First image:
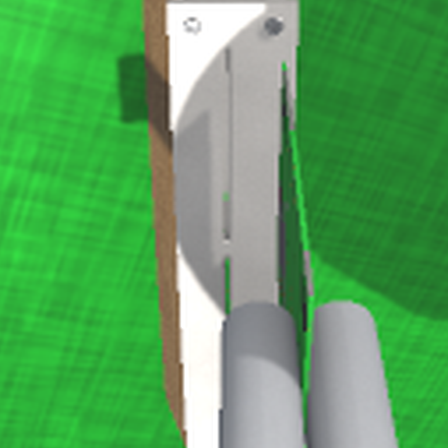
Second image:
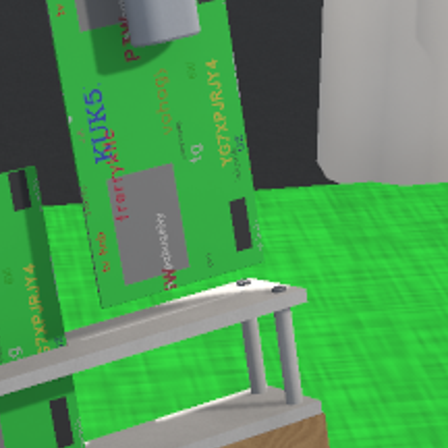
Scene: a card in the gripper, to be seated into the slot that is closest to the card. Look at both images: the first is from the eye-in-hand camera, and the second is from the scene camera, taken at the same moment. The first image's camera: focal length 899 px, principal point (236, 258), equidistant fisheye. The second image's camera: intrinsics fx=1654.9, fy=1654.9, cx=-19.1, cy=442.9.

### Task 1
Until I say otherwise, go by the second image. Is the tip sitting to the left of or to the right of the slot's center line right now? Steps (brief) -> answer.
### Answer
Tip at (184, 285), slot at (163, 315)
Gap along the axis ≈ 10.2 mm
Pushed straight in, it lands at (189, 319)
Its miss has a component of 25.3 px to the right
Scale that way ≈ 3.49 px/mm
Offset = 25.3 / 3.49 = 7.2 mm
So: right
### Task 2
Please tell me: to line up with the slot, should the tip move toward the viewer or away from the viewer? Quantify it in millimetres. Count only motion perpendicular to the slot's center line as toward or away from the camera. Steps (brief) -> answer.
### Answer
The second image: tip at (184, 285), slot at (163, 315)
The first image: tip at (281, 166), slot at (226, 151)
Let g be the gap along the axis, d the offset away from the second image's camera, and s the offset to the right in the second image
s ≈ 7.3 mm
In the second image it looks 7.5 mm out along the axis: 0.97 g + 0.23 d = 7.5
In the first image it looks 12.8 mm across the axis (right is positive): -0.86 d + 0.5 s = 12.8
Solving: g = 10.3 mm, d = -10.6 mm
So: away, 10.6 mm
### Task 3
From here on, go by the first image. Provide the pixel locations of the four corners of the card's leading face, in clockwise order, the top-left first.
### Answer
(281, 67), (285, 67), (280, 254), (276, 254)
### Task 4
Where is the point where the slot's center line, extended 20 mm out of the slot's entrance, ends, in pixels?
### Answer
(227, 192)
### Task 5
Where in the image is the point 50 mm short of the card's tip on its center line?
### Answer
(291, 294)
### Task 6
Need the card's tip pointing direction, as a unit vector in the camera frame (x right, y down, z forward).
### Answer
[0.00, -0.58, 0.82]
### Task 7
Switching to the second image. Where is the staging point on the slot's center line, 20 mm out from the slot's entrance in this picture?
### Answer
(152, 248)
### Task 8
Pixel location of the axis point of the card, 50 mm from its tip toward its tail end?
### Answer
(155, 109)
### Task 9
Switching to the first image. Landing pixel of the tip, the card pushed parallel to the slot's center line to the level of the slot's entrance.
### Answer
(278, 146)
